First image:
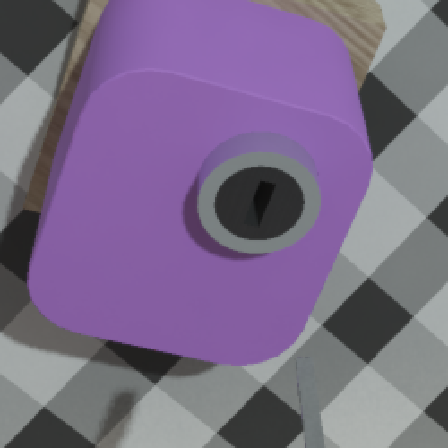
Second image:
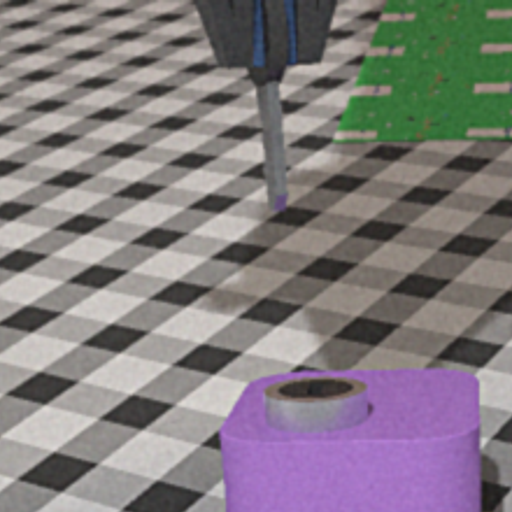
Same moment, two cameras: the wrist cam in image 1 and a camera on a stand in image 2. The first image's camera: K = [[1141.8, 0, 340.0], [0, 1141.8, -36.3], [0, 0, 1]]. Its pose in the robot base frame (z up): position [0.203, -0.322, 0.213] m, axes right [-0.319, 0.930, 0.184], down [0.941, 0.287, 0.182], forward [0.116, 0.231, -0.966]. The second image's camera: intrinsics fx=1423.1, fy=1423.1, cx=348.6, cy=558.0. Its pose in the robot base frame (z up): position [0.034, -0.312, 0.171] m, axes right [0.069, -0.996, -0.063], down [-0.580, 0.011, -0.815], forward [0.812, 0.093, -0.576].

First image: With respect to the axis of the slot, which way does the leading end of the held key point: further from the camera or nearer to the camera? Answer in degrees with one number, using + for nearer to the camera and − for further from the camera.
0.2

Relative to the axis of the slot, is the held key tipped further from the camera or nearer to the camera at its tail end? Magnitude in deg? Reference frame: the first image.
Further, 0.2°

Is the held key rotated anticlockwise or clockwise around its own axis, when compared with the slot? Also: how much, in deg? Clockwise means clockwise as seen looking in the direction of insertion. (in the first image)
Anticlockwise, 23.6°

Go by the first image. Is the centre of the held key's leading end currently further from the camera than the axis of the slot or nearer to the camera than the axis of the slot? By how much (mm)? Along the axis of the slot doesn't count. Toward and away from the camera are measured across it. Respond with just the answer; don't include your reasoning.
Further, 2.5 mm

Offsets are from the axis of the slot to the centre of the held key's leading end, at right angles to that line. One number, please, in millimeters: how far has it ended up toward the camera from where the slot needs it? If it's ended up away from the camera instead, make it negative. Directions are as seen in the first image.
-2.5 mm

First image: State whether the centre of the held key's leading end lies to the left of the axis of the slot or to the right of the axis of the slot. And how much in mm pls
Right, 4.5 mm
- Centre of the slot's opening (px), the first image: (259,203)
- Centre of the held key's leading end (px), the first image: (303,364)
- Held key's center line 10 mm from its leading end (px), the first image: (311,423)
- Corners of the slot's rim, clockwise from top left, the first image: (260,180), (276,184), (258,227), (242,223)
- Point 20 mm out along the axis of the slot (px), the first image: (264,290)
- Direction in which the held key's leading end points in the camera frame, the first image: [-0.12, -0.41, 0.90]
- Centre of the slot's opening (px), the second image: (315,388)
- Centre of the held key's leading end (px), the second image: (277,210)
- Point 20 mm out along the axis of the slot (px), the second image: (309,279)
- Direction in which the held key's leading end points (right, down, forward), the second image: [0.07, 0.93, 0.36]
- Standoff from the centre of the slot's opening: 32.1 mm
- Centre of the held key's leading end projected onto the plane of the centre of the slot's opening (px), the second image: (288,388)
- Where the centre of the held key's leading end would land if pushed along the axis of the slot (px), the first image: (289,214)
